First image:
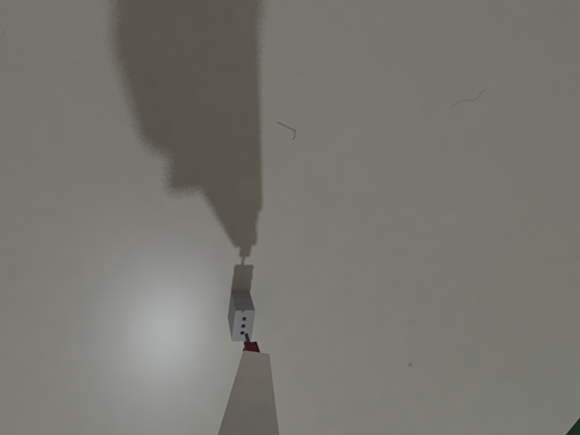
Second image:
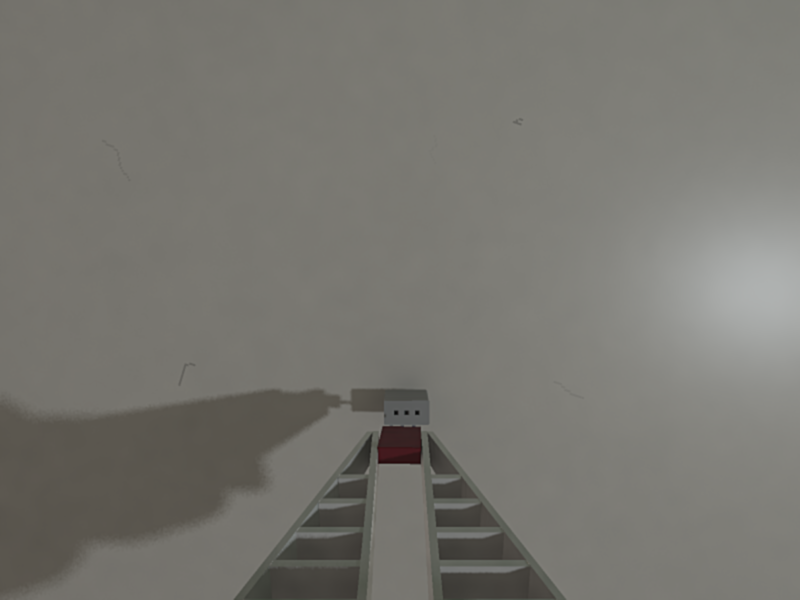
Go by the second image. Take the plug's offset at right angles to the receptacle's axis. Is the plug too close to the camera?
No.

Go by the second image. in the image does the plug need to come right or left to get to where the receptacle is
right

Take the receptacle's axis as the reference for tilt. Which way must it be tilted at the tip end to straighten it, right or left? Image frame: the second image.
left

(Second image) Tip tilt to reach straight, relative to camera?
2° toward the camera.
